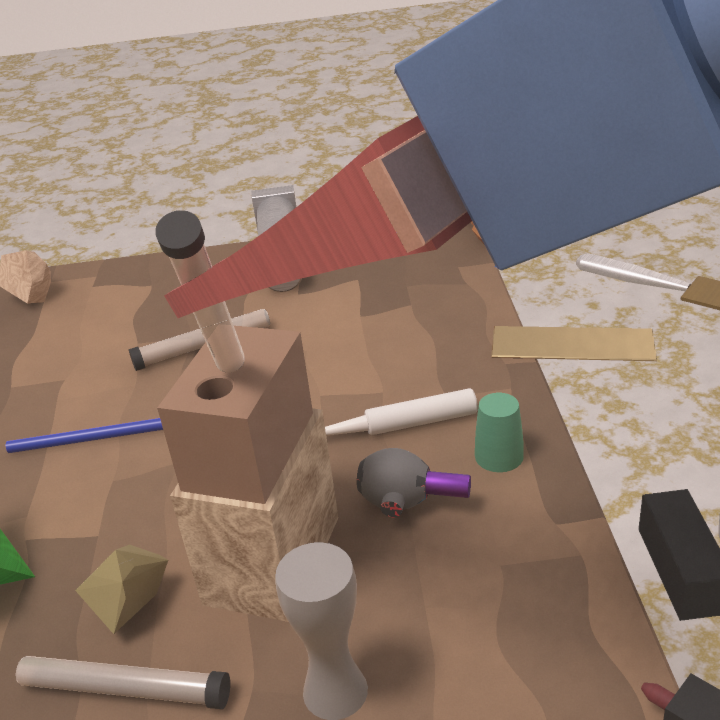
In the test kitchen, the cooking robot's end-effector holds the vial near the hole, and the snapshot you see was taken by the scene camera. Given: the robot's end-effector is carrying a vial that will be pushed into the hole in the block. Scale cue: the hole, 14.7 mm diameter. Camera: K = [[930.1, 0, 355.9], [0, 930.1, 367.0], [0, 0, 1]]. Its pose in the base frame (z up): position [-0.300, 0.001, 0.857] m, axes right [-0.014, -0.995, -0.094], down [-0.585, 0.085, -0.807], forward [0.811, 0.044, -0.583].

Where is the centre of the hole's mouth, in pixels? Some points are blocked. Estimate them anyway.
[214, 387]
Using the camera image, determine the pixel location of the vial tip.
[230, 360]
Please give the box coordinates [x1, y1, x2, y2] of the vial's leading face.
[216, 348, 243, 372]
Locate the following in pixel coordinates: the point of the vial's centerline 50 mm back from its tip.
[205, 297]
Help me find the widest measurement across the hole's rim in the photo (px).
37 px
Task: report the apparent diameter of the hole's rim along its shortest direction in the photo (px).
21 px
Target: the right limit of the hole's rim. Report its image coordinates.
[232, 383]
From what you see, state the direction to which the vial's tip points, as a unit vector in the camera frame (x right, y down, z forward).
[0.06, 0.44, 0.89]
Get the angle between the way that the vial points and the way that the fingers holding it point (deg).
48°
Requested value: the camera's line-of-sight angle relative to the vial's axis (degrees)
29°
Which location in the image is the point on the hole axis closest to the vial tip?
[211, 373]
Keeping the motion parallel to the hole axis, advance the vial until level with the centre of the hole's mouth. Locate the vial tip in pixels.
[233, 373]
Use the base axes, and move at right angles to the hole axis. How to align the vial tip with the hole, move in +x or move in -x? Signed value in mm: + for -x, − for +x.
8.3
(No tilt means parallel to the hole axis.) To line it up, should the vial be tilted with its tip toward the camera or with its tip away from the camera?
Tilt it 27° with its tip toward the camera.
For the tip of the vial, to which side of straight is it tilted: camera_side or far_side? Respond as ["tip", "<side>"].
["tip", "far_side"]
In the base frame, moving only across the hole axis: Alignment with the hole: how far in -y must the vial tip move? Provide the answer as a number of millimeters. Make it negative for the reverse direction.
-6.8
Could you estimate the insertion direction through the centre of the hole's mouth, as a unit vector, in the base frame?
[0.00, 0.00, -1.00]
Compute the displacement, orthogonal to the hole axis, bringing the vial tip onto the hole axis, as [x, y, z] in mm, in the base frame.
[-8.3, 6.8, 0.0]
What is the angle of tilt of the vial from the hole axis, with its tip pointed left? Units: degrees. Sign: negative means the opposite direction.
-5
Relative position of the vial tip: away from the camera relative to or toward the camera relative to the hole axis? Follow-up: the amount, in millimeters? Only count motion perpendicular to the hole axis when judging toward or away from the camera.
away, 6.5 mm
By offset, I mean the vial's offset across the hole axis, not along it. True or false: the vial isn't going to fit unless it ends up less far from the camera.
True
